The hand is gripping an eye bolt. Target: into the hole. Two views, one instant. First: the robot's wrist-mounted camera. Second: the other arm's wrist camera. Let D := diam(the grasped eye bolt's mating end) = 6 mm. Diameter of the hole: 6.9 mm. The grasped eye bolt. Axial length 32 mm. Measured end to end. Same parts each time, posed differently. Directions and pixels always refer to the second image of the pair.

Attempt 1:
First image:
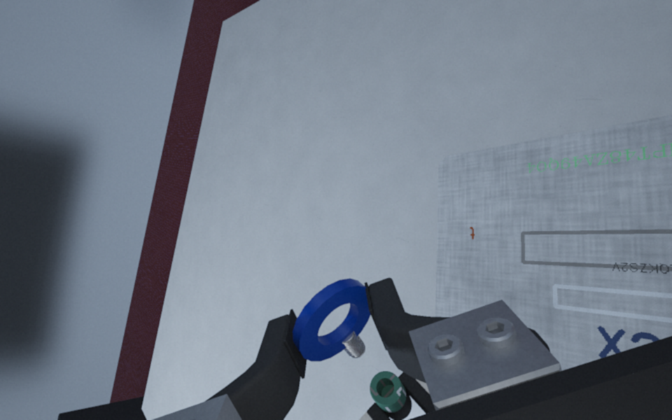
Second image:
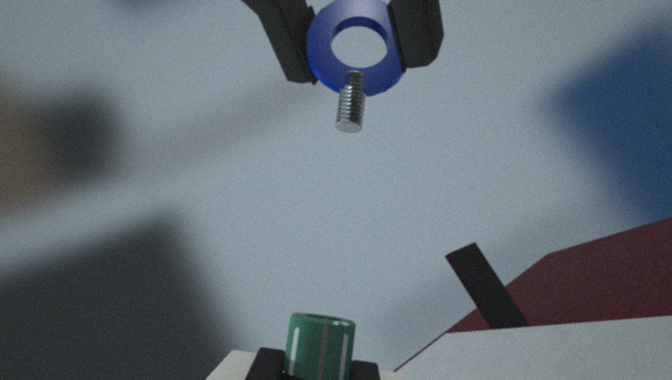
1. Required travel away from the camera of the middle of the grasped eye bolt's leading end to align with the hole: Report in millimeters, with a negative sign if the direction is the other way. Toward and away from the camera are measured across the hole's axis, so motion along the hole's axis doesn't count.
0
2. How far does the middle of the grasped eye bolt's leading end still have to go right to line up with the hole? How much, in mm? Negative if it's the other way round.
0
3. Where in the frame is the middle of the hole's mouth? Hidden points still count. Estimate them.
(323, 317)

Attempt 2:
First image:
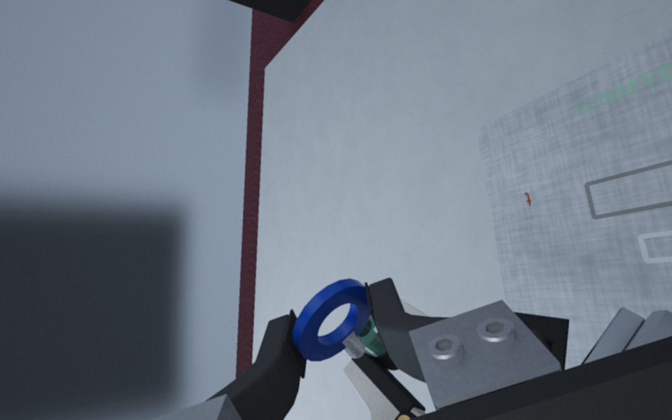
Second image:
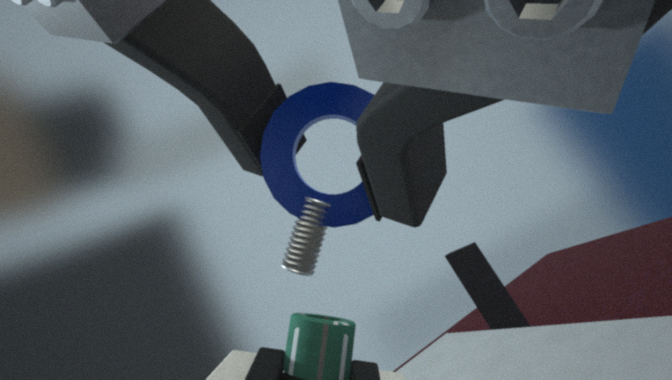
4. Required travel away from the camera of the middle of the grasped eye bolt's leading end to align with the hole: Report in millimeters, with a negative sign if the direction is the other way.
10
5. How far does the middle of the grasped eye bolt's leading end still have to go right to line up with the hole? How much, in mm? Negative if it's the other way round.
6
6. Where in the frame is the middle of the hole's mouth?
(323, 317)

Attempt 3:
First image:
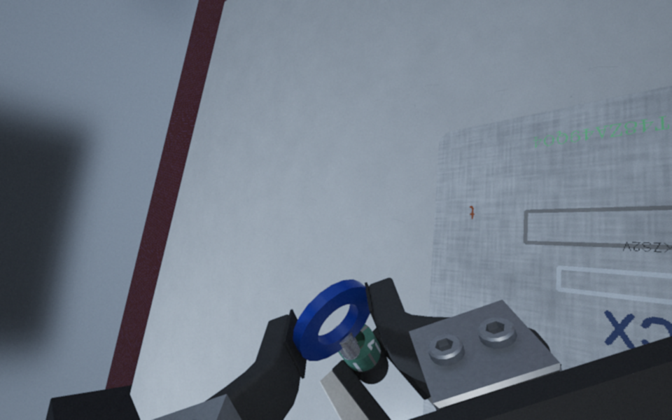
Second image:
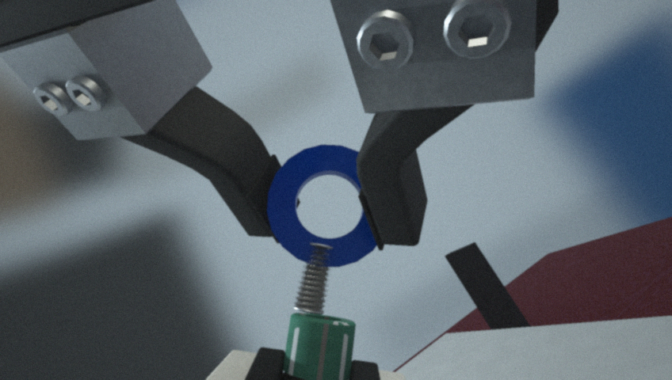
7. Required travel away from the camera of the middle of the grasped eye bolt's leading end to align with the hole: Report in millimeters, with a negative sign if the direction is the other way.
2
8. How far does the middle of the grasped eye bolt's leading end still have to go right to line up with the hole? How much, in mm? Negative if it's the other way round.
3
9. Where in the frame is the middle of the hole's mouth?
(323, 317)

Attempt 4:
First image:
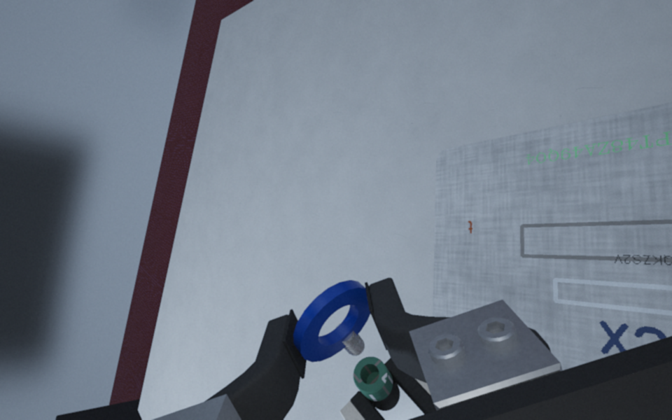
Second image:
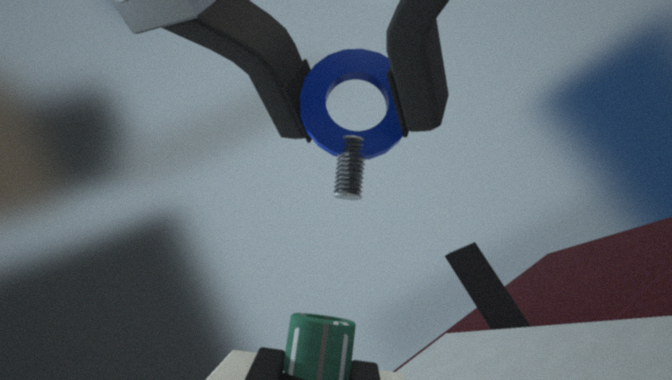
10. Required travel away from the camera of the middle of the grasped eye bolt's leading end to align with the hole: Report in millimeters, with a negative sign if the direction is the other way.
1
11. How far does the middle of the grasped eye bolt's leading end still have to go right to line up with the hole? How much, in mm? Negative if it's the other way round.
-2
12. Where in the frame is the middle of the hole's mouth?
(323, 317)

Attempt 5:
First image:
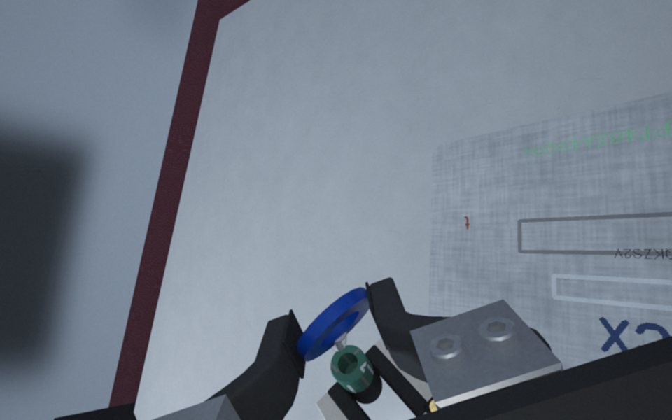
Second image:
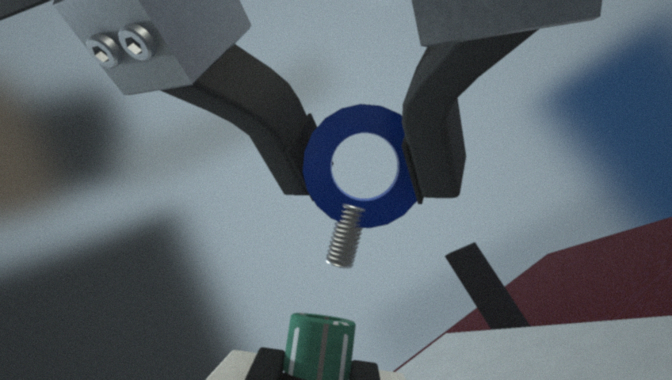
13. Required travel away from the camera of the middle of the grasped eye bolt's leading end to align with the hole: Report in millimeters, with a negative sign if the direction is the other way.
-2
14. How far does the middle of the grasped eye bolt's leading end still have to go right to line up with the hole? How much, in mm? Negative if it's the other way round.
-2
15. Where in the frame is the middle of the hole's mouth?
(323, 317)

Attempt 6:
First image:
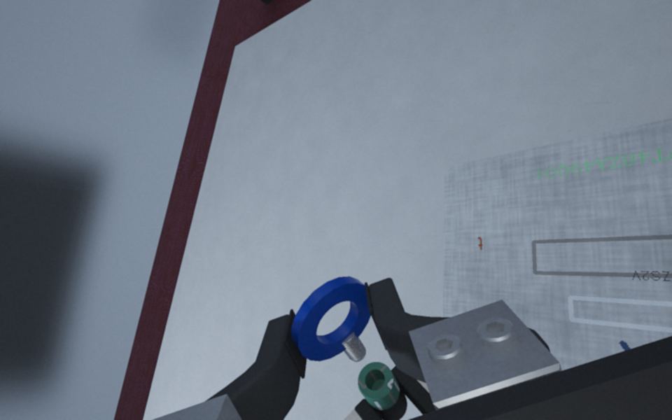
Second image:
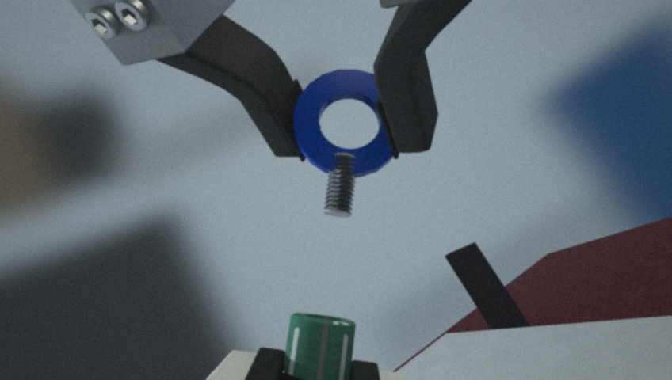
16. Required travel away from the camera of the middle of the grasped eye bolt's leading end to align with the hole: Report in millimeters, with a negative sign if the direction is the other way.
0
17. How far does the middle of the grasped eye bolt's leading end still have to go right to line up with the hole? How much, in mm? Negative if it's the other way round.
0
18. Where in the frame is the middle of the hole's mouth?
(323, 317)
